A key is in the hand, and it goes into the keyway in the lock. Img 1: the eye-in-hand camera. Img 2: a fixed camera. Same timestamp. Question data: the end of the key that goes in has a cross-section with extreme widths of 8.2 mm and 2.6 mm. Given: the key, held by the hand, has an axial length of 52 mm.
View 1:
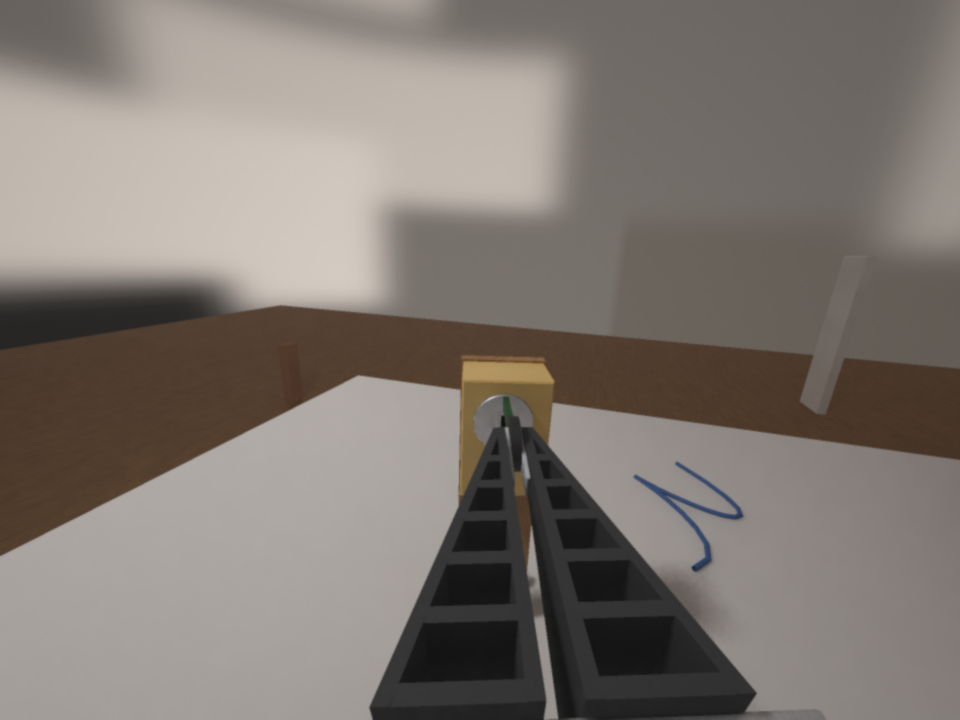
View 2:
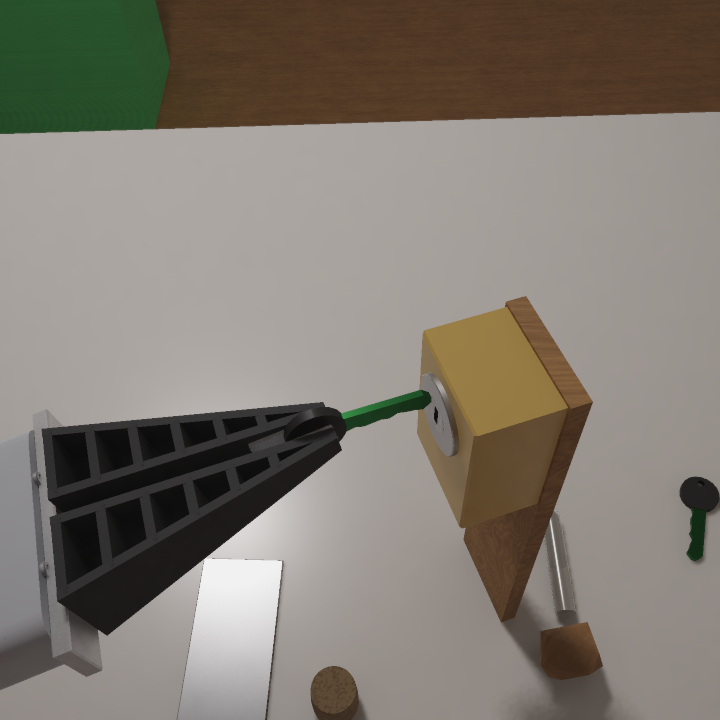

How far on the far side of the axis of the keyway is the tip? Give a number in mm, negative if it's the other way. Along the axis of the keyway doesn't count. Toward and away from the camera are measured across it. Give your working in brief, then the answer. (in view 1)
View 1: tip at (505,402), keyway at (503,423)
View 2: tip at (430,397), keyway at (436,415)
Let g be the gap along the axis, d the offset away from view 1's camera, and s the offset to the right in view 1
s ≈ 2.8 mm
In view 1 it looks -10.0 mm out along the axis: 0.44 g + 0.9 d - 0.01 s = -10.0
In view 2 it looks 0.1 mm out along the axis: 0.97 g + 0.18 d - 0.17 s = 0.1
Solving: g = 2.9 mm, d = -12.5 mm
Answer: -12.5

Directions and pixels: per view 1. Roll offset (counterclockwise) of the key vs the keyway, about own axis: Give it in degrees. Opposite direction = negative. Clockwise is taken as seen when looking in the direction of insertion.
2

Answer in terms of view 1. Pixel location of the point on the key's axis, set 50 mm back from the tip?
(516,455)

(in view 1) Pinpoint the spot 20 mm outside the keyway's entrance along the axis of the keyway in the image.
(507,442)

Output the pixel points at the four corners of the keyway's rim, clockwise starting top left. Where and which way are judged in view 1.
(501,415), (507,415), (506,431), (500,431)

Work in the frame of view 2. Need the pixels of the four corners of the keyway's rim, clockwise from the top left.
(435,405), (438,412), (437,425), (433,418)

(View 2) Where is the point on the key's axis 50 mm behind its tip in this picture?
(289,439)

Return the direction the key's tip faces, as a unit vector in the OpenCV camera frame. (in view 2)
[0.95, -0.27, 0.18]

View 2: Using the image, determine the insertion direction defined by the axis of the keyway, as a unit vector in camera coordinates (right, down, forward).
[0.95, -0.27, 0.18]

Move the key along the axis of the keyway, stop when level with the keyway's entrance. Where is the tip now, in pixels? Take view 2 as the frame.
(437,394)

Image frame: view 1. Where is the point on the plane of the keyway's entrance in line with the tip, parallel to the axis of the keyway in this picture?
(504,400)
